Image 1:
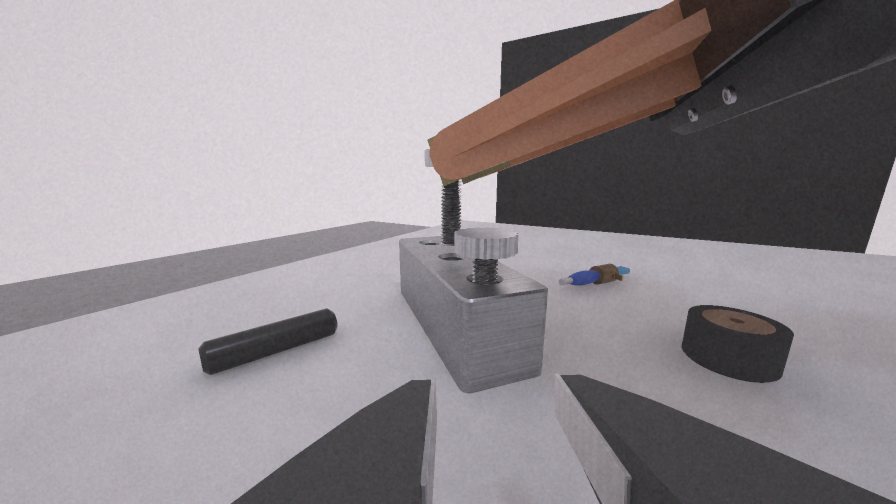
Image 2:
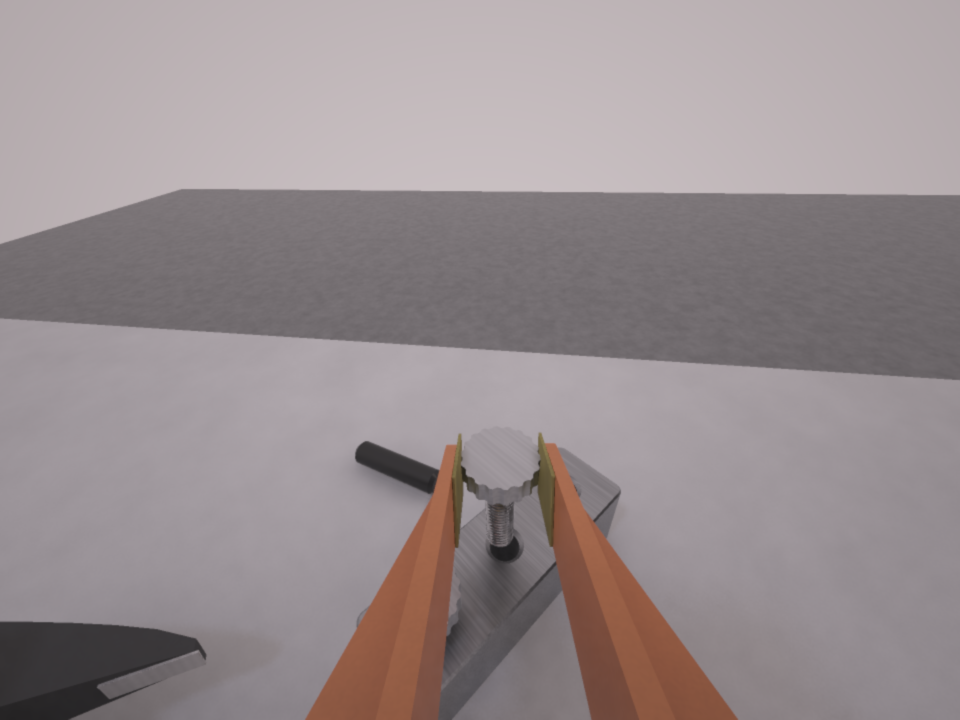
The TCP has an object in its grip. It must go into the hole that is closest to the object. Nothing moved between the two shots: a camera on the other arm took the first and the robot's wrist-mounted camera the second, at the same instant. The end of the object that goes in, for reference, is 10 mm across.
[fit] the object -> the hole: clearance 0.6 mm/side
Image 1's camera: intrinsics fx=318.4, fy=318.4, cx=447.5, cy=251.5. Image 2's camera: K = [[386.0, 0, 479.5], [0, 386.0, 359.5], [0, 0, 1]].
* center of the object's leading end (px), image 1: (451, 244)
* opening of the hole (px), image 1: (452, 256)
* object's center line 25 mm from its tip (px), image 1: (451, 191)
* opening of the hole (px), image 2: (504, 544)
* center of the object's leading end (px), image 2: (499, 534)
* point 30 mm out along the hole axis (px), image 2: (505, 495)
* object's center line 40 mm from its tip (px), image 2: (500, 462)
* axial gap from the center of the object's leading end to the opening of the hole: 0.67 cm
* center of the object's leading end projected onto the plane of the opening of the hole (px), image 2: (499, 544)
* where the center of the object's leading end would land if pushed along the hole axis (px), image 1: (451, 257)
